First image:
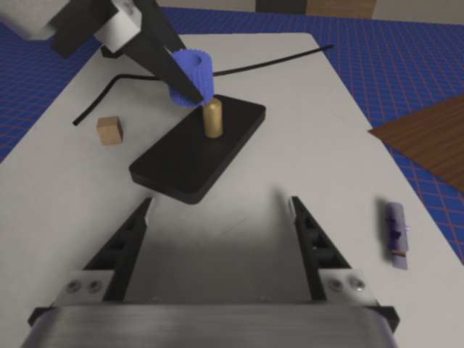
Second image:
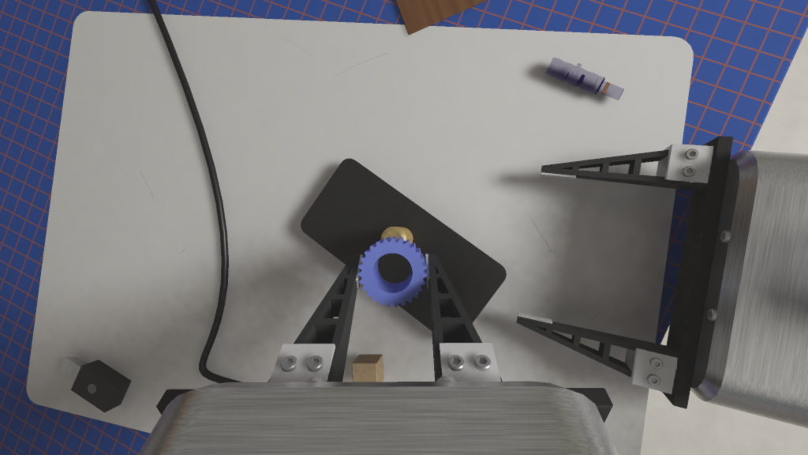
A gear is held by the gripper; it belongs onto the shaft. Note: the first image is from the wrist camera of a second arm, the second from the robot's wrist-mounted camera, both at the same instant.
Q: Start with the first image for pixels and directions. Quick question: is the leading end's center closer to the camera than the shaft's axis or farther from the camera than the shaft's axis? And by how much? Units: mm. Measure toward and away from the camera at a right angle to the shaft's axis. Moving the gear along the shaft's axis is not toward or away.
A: 3.2 mm closer
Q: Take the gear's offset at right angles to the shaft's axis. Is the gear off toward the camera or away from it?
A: toward
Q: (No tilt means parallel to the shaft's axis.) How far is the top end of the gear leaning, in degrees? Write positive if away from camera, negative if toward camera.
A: -8.1°
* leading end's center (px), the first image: (192, 93)
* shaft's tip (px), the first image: (211, 101)
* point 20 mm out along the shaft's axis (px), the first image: (210, 73)
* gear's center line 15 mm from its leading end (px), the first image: (189, 73)
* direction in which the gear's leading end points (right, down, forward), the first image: [0.02, 0.63, 0.78]
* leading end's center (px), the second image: (395, 265)
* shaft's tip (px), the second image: (392, 239)
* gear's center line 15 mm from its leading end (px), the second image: (393, 270)
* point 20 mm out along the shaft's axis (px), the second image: (384, 240)
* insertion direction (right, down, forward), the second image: [0.16, 0.02, 0.99]
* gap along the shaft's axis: 8.2 mm
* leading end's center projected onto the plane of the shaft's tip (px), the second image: (398, 264)
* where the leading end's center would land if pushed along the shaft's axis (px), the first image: (193, 104)
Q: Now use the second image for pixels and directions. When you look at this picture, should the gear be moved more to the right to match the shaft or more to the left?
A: left
